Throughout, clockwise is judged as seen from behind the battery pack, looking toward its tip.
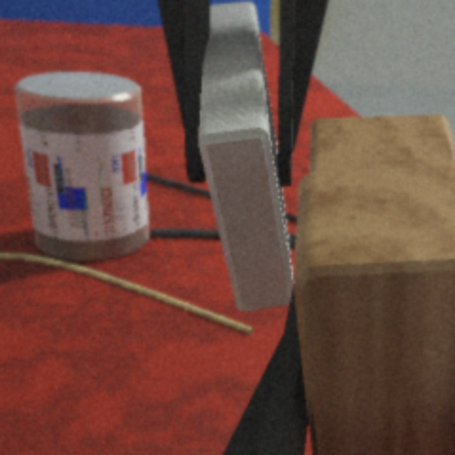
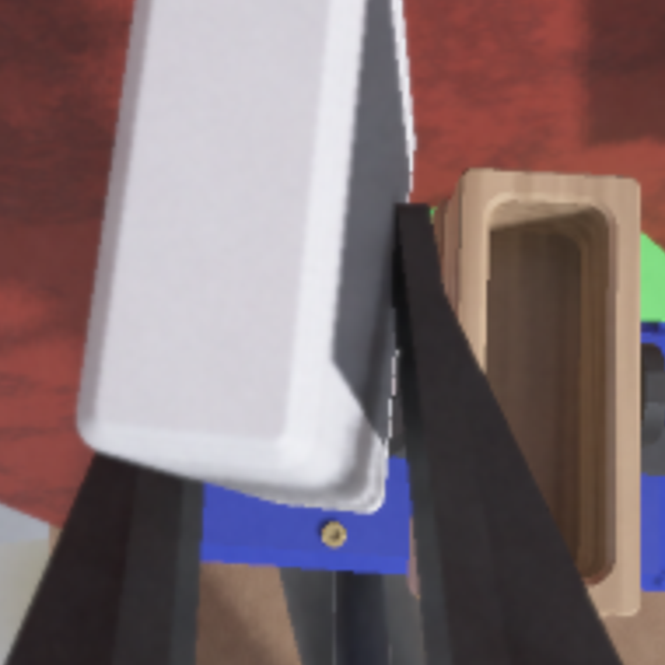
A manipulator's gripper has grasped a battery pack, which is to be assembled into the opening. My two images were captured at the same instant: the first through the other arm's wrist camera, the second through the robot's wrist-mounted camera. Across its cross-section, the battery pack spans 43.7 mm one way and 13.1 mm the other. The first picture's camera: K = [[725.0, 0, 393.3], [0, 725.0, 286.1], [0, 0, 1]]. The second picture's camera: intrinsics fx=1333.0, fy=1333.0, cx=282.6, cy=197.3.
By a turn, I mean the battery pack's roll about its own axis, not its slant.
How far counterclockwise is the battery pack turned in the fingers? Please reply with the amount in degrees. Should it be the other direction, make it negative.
-7
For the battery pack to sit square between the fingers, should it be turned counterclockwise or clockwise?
counterclockwise
